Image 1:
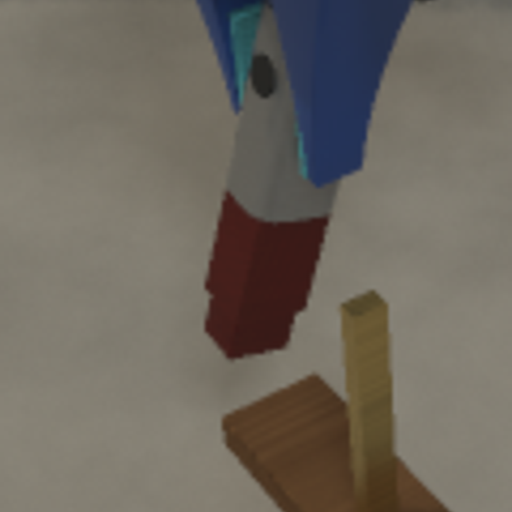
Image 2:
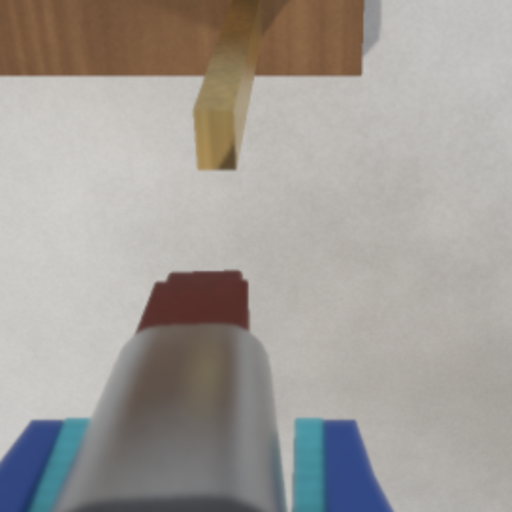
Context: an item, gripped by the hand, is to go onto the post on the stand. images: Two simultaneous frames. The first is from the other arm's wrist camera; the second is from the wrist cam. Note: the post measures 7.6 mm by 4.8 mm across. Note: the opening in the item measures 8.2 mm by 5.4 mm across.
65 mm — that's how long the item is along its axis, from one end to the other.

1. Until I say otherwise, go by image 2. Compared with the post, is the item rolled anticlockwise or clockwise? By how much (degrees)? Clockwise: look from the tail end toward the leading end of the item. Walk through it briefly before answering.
Across its leading end, its midline runs from (170, 317) to (243, 315)
Matched to the post, that would run from (170, 317) to (243, 315)
So it's rolled about 0°
So: 0°

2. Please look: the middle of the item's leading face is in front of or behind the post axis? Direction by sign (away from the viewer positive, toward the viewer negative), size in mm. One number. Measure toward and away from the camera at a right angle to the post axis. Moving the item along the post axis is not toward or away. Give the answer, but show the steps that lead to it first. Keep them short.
Image 2: leading end at (207, 316), post at (215, 140)
Image 1: leading end at (245, 338), post at (363, 303)
Let g be the gap along the axis, d the offset away from image 2's camera, and s the offset to the right in image 2
s ≈ 3.8 mm
In image 2 it looks 22.5 mm out along the axis: 0.37 g + 0.93 d - 0.04 s = 22.5
In image 1 it looks -5.0 mm out along the axis: 0.76 g - 0.18 d - 0.63 s = -5.0
Solving: g = 2.1 mm, d = 23.5 mm
So: 23.5

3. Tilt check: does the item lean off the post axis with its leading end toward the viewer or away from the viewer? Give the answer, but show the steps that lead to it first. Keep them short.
Leading end at (207, 316)
30 mm back along its center line: (195, 402)
If it were straight, that would be at (176, 474)
The difference has a component of 66.3 px toward the viewer
At about 7.6 px/mm, that's 66.3 / 7.6 = 8.7 mm
Its tail end leans asin(8.7 / 30) = 17° that way, so its leading end points away from the viewer
So: Away

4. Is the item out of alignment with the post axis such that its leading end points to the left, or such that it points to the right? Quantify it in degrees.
0°
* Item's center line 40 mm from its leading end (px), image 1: (290, 151)
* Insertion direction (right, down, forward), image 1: [-0.01, 0.72, 0.69]
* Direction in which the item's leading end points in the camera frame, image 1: [-0.29, 0.76, 0.58]
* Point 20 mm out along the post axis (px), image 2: (195, 213)
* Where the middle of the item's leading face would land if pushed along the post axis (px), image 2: (208, 307)
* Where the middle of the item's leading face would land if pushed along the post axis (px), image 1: (246, 347)

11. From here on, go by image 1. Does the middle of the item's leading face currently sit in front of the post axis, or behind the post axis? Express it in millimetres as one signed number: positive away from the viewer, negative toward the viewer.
-9.1

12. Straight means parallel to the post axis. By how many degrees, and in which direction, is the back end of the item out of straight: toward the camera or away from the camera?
4°, away from the camera
